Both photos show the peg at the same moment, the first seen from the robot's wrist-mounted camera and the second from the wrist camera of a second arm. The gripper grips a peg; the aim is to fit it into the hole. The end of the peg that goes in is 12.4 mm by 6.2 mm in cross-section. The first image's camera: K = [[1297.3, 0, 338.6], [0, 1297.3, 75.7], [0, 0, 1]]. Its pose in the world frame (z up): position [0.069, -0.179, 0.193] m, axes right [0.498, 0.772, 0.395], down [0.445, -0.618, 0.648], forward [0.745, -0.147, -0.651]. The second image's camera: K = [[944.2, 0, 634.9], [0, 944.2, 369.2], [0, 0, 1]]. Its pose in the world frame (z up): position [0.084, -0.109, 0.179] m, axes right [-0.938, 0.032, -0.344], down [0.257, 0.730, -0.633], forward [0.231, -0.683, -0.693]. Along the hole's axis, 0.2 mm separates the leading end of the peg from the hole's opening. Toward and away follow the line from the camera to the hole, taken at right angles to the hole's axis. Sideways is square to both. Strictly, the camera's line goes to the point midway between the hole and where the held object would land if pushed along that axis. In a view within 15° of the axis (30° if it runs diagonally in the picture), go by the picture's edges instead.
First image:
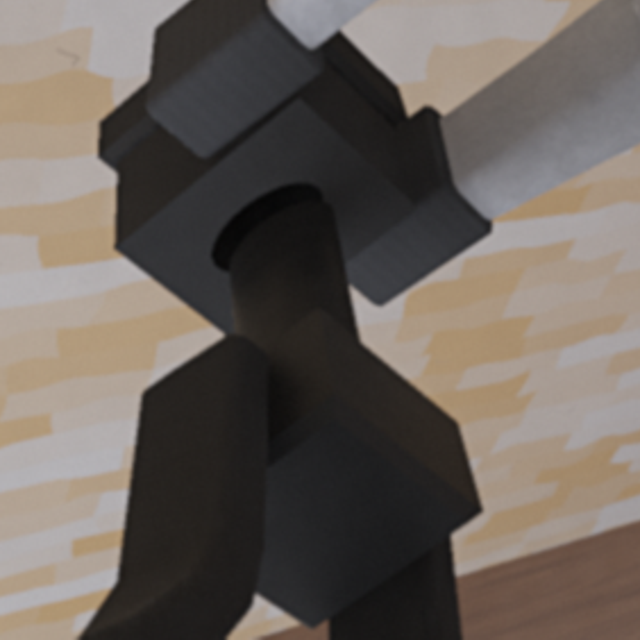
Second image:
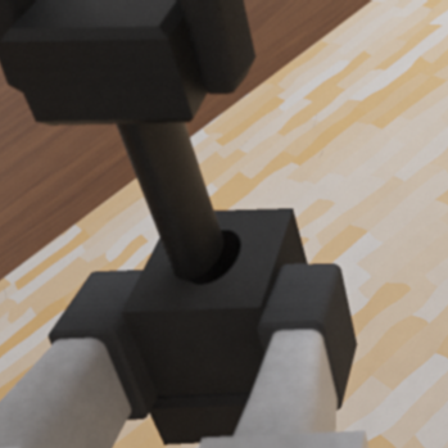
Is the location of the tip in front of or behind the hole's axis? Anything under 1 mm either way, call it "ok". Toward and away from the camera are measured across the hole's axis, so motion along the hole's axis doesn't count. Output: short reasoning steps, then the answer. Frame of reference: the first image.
The first image: tip at (280, 239), hole at (267, 228)
The second image: tip at (199, 256), hole at (213, 256)
Let g be the gap along the axis, d the offset away from the first image's camera, and s the offset to the right in the first image
s ≈ 1.2 mm
In the first image it looks 1.2 mm out along the axis: 0.59 g + 0.81 d - 0.01 s = 1.2
In the second image it looks 0.5 mm out along the axis: 0.84 g + 0.46 d - 0.28 s = 0.5
Solving: g = 0.3 mm, d = 1.3 mm
=> Behind
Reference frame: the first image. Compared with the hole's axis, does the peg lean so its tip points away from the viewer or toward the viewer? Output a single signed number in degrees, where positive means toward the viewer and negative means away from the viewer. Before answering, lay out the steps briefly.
If it were straight, the peg would be seen about 37° from end-on
It's seen about 37° from end-on
Its tail end leans 37 - 37 = 0°
=> 0
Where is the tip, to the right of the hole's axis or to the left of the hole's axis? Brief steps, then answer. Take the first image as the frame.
Tip at (280, 239), hole at (267, 228)
Gap along the axis ≈ 0.2 mm
Pushed straight in, it lands at (280, 238)
Its miss has a component of 12.1 px to the right
Scale that way ≈ 10.42 px/mm
Offset = 12.1 / 10.42 = 1.2 mm
=> Right
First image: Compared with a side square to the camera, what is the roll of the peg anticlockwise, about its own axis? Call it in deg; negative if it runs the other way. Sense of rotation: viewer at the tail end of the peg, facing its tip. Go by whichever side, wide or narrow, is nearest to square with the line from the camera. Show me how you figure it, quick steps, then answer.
Across its tip, its midline runs from (238, 272) to (323, 205)
Square to the camera, that would run from (224, 248) to (337, 230)
So it's rolled about 35° anticlockwise
=> 35
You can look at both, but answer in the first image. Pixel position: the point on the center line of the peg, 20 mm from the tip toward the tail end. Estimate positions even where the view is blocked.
(301, 383)
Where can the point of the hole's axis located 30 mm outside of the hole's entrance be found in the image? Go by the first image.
(298, 461)
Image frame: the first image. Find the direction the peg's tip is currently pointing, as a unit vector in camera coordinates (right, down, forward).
[-0.13, -0.49, 0.86]
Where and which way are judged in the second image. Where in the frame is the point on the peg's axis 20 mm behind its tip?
(152, 124)
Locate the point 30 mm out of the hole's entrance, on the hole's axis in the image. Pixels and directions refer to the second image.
(140, 46)
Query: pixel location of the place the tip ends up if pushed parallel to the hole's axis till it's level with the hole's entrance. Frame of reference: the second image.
(199, 257)
